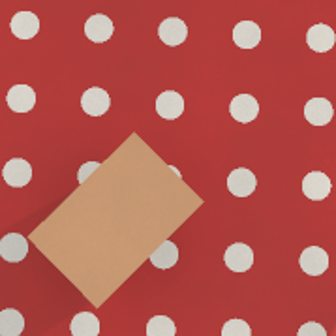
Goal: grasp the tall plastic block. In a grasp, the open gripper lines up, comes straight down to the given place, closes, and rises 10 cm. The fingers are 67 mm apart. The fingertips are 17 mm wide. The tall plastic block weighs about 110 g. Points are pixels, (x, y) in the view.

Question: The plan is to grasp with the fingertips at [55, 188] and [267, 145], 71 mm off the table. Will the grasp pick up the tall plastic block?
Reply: No.
